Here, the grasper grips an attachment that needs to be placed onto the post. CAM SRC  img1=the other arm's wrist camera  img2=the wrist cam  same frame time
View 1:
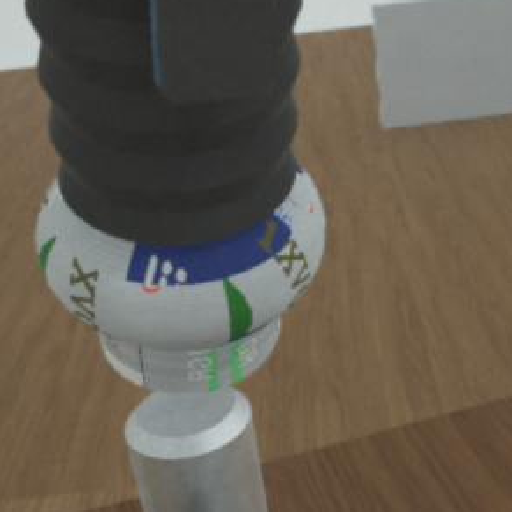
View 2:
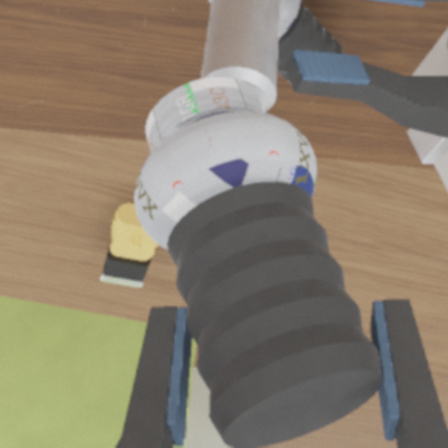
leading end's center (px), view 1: [190, 323]
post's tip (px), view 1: [185, 407]
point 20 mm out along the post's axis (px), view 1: [160, 282]
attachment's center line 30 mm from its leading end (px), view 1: [178, 159]
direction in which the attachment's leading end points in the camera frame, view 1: [-0.03, 0.74, 0.67]
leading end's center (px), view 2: [204, 119]
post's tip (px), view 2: [237, 100]
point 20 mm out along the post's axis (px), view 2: [230, 170]
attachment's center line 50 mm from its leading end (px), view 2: [276, 330]
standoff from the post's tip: 9.3 mm
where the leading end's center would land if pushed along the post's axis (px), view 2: [208, 87]
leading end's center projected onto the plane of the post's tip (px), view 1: [200, 377]
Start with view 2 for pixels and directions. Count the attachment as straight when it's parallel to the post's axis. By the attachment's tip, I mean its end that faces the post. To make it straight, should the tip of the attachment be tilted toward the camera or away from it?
The tip should be tilted 4° toward the camera.
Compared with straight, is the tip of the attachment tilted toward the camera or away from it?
The tip is tilted 4° away from the camera.
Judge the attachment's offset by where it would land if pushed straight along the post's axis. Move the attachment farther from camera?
Yes
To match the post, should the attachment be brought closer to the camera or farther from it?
Farther
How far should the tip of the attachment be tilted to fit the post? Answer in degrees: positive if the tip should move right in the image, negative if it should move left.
+20°
